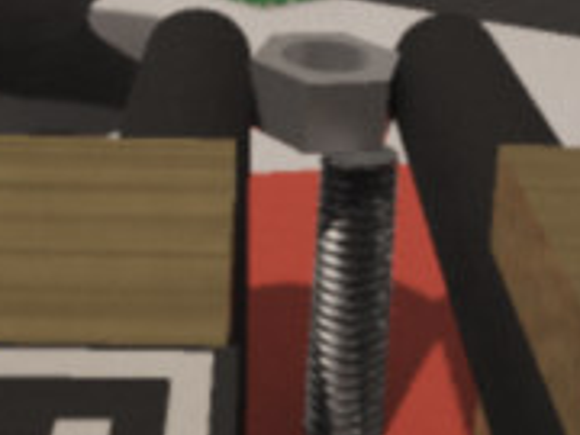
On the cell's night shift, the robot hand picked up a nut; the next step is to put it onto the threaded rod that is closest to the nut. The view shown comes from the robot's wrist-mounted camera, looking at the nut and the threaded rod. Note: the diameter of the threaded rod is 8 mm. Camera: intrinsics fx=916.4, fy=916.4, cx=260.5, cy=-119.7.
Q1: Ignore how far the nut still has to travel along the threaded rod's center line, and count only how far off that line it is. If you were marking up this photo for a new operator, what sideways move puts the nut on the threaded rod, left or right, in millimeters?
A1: Right, 3.9 mm

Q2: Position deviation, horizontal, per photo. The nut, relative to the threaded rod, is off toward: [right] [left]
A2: Left

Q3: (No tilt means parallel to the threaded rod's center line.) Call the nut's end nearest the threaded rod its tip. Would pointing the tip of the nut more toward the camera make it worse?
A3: No

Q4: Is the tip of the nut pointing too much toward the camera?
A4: No

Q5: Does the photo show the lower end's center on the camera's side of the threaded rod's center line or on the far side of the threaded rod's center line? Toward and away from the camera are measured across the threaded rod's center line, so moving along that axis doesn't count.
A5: Camera's side

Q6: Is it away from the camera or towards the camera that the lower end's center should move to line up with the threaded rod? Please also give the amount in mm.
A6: Away, 2.1 mm

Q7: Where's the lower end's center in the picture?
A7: (321, 123)

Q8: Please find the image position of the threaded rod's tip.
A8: (360, 150)

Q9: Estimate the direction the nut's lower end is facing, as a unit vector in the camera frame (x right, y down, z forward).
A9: [-0.06, 0.98, 0.17]

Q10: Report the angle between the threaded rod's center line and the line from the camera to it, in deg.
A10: 69°

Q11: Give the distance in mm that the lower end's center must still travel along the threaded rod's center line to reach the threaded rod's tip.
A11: 3.1 mm

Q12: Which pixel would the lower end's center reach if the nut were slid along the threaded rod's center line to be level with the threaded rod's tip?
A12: (319, 154)

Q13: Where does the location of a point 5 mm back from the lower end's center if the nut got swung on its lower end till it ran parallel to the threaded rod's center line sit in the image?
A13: (324, 72)

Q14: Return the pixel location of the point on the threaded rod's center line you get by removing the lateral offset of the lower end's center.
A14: (362, 119)
